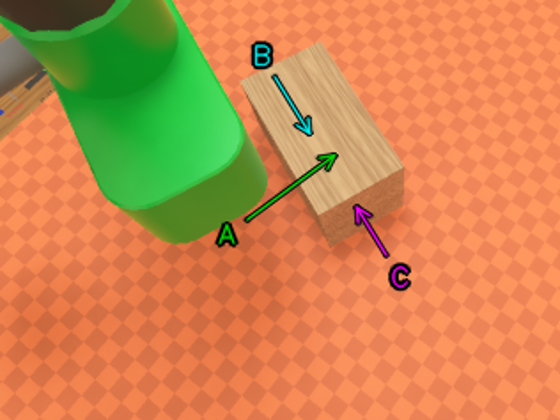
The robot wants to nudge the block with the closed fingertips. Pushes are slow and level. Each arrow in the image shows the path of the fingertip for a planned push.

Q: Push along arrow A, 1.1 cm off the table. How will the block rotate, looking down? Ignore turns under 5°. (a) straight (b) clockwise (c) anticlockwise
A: a
